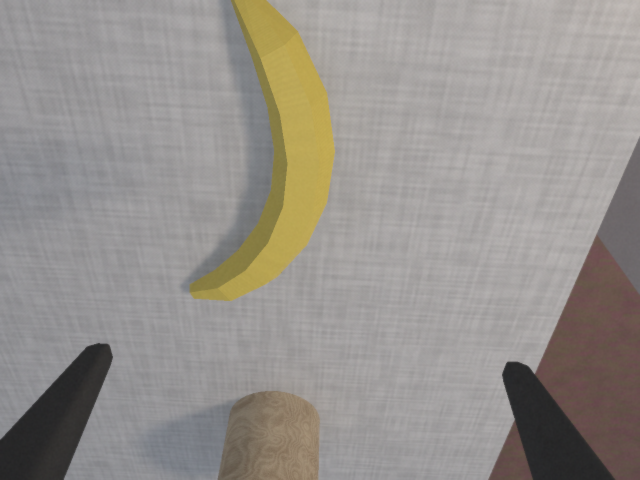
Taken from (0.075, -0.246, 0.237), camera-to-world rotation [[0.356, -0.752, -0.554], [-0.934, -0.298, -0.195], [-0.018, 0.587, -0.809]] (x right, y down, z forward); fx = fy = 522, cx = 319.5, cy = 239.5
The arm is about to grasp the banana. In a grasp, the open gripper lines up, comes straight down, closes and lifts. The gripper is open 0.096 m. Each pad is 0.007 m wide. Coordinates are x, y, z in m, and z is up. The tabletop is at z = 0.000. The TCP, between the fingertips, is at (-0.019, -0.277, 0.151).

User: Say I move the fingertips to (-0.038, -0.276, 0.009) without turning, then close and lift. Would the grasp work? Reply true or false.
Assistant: true

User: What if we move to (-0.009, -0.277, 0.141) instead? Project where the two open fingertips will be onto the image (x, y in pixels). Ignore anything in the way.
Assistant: (131, 293) and (516, 310)

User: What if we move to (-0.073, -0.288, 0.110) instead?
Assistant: (159, 368) and (419, 379)
